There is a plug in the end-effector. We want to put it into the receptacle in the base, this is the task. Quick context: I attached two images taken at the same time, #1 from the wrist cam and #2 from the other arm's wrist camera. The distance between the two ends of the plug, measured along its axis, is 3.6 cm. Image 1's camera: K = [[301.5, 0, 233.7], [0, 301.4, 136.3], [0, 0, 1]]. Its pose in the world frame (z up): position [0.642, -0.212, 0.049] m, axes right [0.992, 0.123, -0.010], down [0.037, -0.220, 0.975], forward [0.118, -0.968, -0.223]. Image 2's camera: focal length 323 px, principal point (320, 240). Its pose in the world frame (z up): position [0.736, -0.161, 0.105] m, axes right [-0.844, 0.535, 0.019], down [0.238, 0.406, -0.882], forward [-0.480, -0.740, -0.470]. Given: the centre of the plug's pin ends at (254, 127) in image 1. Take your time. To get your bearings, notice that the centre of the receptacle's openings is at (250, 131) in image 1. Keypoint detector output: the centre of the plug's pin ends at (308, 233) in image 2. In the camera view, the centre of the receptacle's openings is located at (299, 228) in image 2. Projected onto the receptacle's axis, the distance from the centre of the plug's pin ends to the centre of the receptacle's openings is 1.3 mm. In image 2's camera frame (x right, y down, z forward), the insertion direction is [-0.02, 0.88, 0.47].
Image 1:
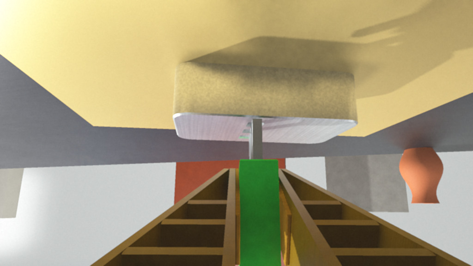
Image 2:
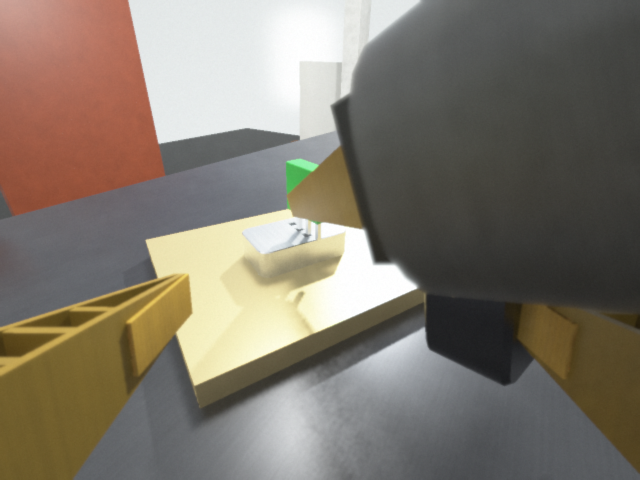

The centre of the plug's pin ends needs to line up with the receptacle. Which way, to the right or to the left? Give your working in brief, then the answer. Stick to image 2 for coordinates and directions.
Tip at (308, 233), receptacle at (299, 228)
Gap along the axis ≈ 1.3 mm
Pushed straight in, it lands at (308, 235)
Its miss has a component of 8.8 px to the right
Scale that way ≈ 1.84 px/mm
Offset = 8.8 / 1.84 = 4.8 mm
=> left
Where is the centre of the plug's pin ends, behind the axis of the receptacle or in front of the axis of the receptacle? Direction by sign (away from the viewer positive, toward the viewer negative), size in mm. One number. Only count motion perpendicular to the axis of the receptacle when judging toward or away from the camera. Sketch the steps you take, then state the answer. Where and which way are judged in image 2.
Image 2: tip at (308, 233), receptacle at (299, 228)
Image 1: tip at (254, 127), receptacle at (250, 131)
Let g be the gap along the axis, d the offset away from image 2's camera, and s the offset to the right in image 2
s ≈ 4.8 mm
In image 2 it looks -2.3 mm out along the axis: 0.9 g + 0.44 d - 0.01 s = -2.3
In image 1 it looks 1.3 mm across the axis (right is positive): -0.64 d - 0.77 s = 1.3
Solving: g = 1.3 mm, d = -7.8 mm
=> -7.8
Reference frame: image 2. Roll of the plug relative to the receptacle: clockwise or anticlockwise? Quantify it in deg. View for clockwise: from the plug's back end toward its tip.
7° anticlockwise
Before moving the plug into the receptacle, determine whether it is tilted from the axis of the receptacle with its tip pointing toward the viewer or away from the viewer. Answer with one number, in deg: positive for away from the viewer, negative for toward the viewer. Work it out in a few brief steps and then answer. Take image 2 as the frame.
If it were straight, the plug would be seen about 63° from end-on
It's seen about 63° from end-on
Its back end leans 63 - 63 = 0°
=> 0
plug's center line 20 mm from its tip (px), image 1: (255, 200)
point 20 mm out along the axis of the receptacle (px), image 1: (250, 196)
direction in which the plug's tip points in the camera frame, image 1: [0.00, -0.97, 0.22]
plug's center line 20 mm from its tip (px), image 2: (308, 197)
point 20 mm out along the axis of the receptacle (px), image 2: (299, 194)
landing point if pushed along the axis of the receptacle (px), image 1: (254, 123)
